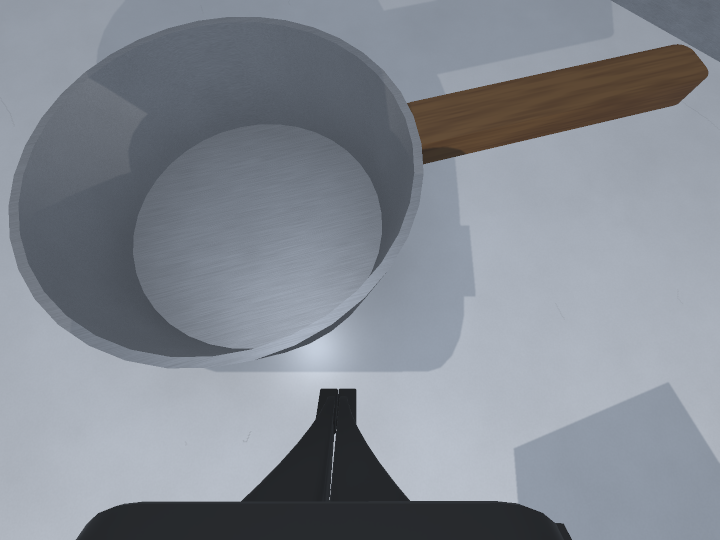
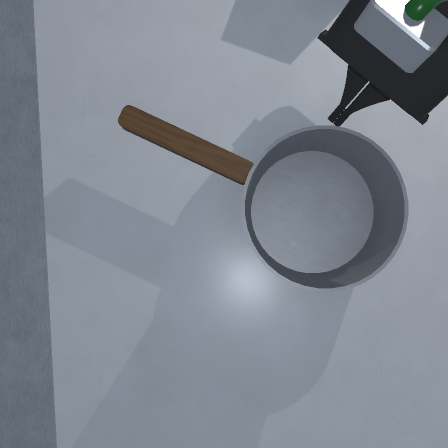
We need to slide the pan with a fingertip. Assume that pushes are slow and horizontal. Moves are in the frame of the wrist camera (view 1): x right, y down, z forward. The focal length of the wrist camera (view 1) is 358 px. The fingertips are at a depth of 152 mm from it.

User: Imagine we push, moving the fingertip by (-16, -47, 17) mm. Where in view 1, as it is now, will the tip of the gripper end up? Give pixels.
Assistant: (307, 282)

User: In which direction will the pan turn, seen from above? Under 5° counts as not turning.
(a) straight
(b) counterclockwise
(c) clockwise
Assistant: a

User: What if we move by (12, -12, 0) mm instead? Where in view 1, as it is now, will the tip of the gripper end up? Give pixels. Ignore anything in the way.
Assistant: (366, 366)

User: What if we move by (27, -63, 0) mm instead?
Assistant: (403, 246)
